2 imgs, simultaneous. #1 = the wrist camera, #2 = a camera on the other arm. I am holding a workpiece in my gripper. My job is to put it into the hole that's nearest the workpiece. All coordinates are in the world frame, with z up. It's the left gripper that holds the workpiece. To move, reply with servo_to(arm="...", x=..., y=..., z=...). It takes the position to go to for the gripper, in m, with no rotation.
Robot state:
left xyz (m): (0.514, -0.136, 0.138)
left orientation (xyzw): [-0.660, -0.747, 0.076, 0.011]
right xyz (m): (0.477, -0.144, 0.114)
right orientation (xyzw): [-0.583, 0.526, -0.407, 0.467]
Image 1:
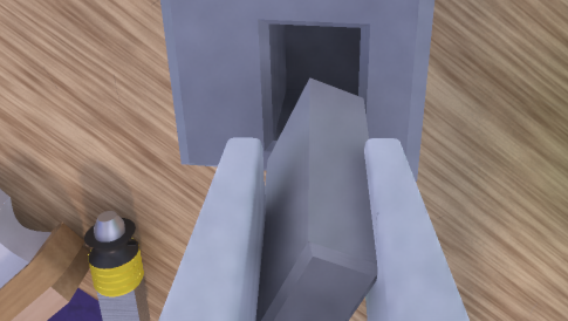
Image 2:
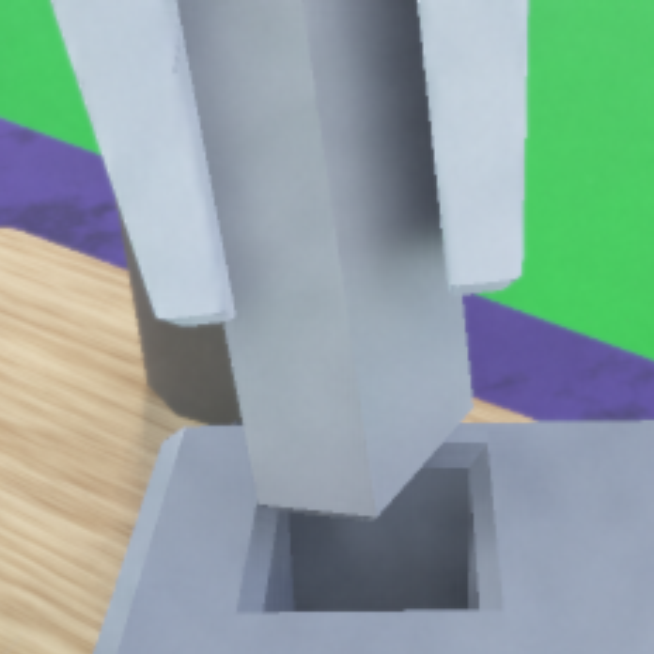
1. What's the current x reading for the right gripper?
0.477 m

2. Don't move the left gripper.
servo_to(arm="left", x=0.514, y=-0.136, z=0.138)
